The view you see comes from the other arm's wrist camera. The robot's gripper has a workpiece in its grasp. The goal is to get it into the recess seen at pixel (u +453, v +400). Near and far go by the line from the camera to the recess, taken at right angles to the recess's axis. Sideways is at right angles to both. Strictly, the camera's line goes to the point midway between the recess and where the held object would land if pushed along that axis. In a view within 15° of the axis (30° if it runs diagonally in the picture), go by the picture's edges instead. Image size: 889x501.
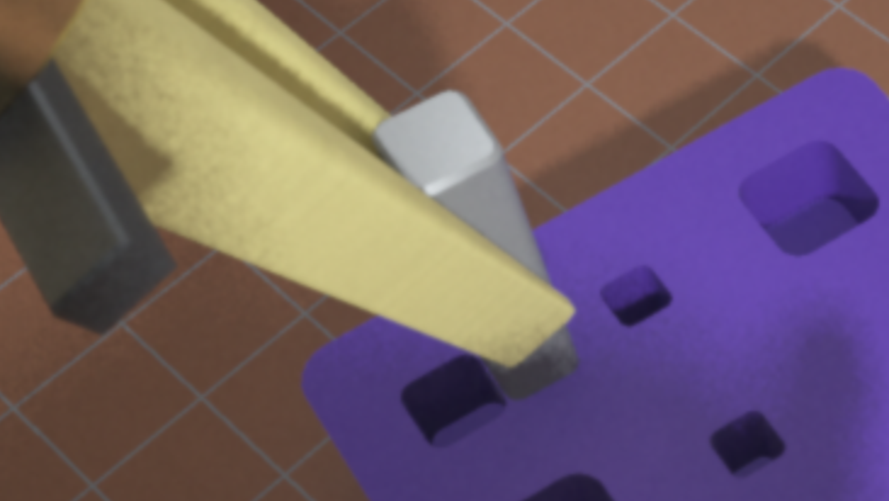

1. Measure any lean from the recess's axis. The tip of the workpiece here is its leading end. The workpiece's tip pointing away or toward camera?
away

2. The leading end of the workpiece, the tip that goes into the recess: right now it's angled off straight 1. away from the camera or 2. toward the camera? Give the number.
1

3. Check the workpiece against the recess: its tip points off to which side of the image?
Left

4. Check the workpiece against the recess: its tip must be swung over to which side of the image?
Right

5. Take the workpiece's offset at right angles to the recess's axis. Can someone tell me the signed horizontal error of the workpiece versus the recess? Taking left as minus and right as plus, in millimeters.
+15.8 mm

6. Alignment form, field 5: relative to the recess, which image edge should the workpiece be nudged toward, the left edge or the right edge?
Left edge

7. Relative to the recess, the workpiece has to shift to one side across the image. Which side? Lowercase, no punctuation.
left
